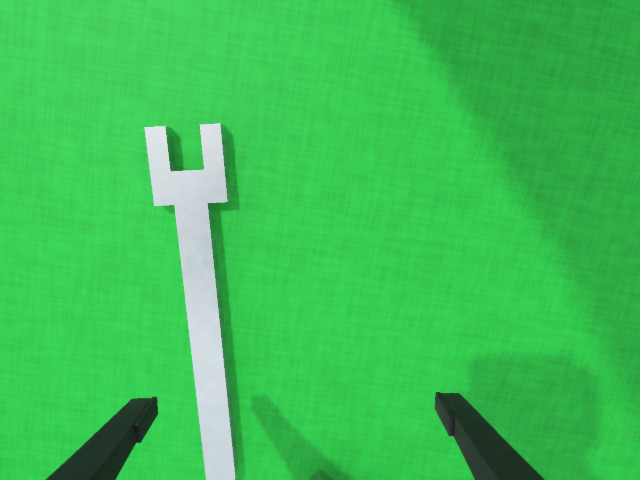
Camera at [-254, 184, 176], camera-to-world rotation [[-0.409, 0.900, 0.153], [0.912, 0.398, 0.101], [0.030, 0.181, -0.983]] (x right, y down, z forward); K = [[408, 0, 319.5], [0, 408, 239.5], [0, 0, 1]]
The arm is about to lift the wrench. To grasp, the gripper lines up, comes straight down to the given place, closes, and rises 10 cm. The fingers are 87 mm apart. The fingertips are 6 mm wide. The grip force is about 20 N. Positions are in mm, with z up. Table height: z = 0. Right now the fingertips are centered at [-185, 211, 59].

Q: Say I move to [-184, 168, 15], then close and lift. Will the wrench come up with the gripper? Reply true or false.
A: false

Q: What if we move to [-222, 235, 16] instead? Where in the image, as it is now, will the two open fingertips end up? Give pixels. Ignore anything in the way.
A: [284, 290] and [495, 288]

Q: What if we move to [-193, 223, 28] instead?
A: [223, 352] and [446, 349]

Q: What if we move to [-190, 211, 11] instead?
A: [202, 331] and [405, 328]

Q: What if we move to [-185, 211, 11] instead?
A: [198, 340] and [401, 337]

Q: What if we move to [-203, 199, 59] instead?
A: [142, 343] and [427, 339]

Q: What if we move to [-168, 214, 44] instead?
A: [165, 426] and [409, 421]
